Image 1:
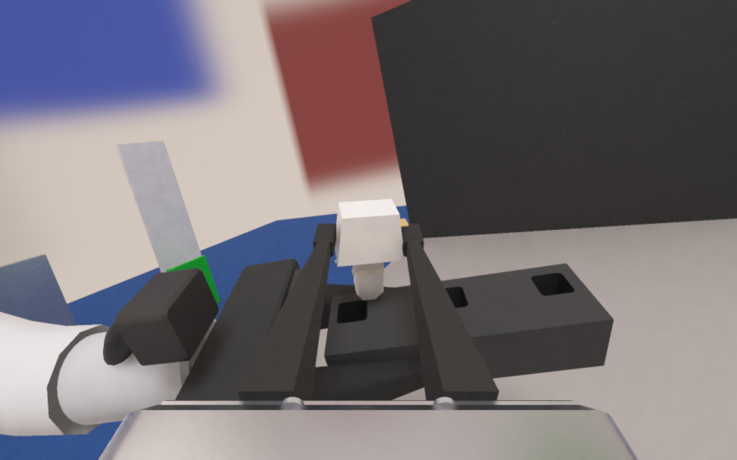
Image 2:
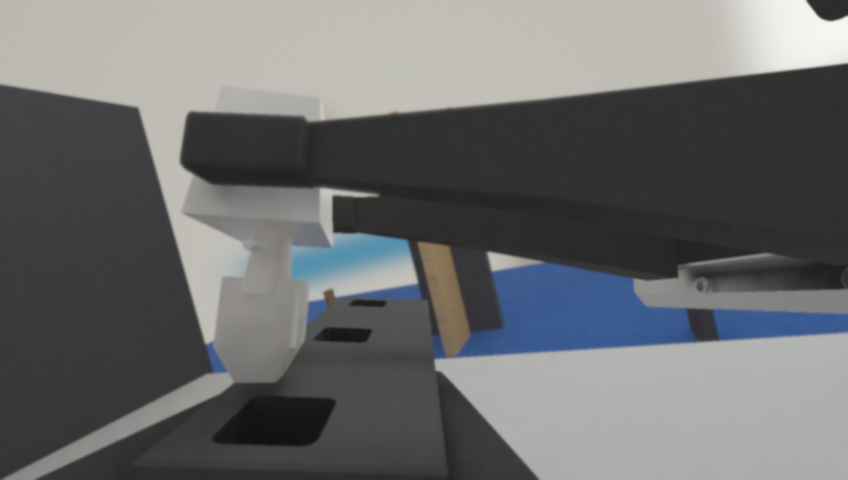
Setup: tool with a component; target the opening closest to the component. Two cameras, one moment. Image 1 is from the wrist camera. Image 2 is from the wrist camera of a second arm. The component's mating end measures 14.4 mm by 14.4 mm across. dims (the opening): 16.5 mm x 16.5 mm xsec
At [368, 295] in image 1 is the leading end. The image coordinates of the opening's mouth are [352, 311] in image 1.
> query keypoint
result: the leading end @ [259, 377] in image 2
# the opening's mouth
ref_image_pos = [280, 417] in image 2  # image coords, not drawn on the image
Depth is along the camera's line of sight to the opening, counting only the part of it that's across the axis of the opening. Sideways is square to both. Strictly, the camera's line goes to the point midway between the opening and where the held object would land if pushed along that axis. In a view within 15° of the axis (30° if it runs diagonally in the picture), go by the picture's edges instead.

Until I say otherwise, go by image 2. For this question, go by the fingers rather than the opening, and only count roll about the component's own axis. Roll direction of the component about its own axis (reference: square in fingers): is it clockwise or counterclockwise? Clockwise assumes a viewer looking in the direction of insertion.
counterclockwise

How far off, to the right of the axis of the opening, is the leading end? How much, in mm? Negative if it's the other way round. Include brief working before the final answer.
Leading end at [259, 377], opening at [280, 417]
Gap along the axis ≈ 3.0 mm
Pushed straight in, it lands at [259, 392]
Its miss has a component of 22.7 px left
Scale that way ≈ 5.9 px/mm
Offset = 22.7 / 5.9 = 3.8 mm
Final answer: -3.8

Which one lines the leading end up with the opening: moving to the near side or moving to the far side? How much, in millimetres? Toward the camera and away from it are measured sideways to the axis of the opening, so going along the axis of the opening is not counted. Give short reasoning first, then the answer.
Image 2: leading end at [259, 377], opening at [280, 417]
Image 1: leading end at [368, 295], opening at [352, 311]
Let g be the gap along the axis, d the offset away from image 2's camera, and s the offset to the right in image 2
s ≈ -3.8 mm
In image 2 it looks 7.7 mm out along the axis: 0.9 g + 0.44 d + 0.01 s = 7.7
In image 1 it looks 10.8 mm across the axis (right is positive): 0.99 d + 0.16 s = 10.8
Solving: g = 3.0 mm, d = 11.5 mm
Final answer: 11.5 mm to the near side

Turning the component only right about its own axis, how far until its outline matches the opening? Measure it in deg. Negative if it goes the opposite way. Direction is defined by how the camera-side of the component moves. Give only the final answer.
-9

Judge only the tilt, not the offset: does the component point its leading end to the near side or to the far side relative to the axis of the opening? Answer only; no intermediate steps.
near side

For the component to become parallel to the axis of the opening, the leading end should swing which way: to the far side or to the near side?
far side

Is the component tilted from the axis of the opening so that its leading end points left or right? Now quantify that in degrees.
4 degrees left

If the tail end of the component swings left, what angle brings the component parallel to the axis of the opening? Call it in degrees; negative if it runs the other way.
+4
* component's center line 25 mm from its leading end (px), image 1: [368, 257]
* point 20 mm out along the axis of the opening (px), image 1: [344, 282]
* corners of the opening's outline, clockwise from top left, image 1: [338, 303], [367, 299], [367, 320], [336, 324]
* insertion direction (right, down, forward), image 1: [0.18, 0.86, 0.48]
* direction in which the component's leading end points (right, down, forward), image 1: [0.00, 0.87, 0.49]
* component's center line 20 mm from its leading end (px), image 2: [270, 276]
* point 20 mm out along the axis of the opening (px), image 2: [284, 302]
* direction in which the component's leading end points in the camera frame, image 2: [-0.04, 0.99, -0.16]
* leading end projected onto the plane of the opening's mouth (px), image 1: [369, 299]
